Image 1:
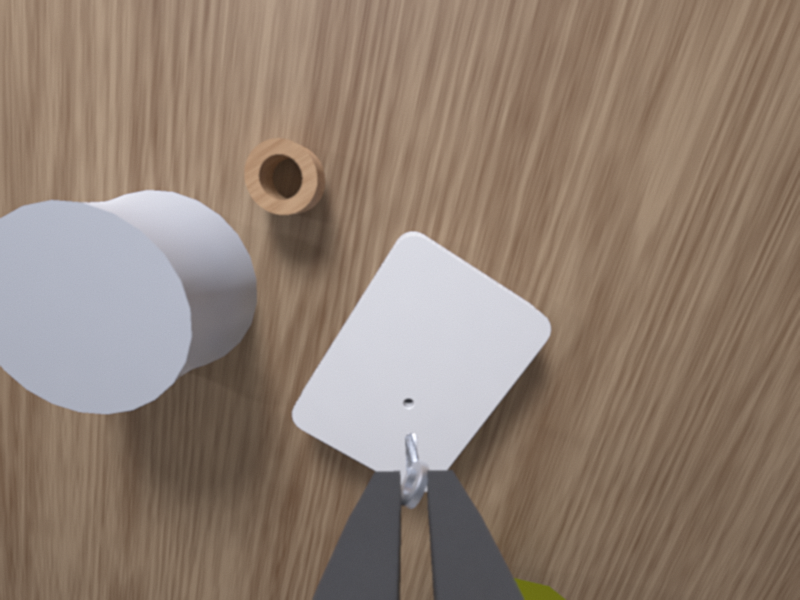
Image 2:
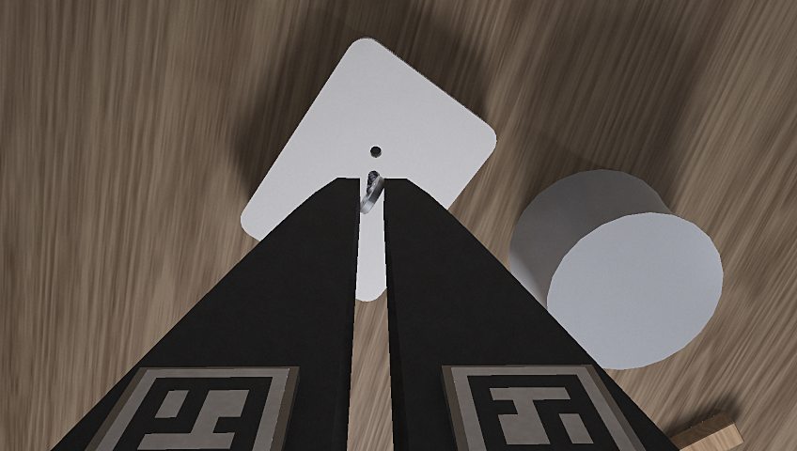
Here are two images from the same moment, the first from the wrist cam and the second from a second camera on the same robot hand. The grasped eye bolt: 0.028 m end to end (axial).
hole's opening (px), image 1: [408, 403]
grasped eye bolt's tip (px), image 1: [410, 438]
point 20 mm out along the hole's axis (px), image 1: [408, 431]
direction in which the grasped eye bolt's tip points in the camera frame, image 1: [-0.01, -0.24, 0.97]
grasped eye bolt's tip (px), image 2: [374, 175]
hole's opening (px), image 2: [375, 151]
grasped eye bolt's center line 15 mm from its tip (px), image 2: [372, 188]
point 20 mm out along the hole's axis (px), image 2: [376, 164]
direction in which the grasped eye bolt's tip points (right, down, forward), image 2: [-0.02, -0.36, 0.93]
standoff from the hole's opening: 26.9 mm
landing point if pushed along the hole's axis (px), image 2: [373, 156]
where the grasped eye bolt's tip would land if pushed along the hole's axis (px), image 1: [410, 398]
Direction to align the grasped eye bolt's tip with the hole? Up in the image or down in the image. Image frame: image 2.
up
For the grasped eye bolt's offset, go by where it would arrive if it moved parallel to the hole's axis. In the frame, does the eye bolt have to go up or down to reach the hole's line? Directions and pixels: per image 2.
It has to go up in the frame.
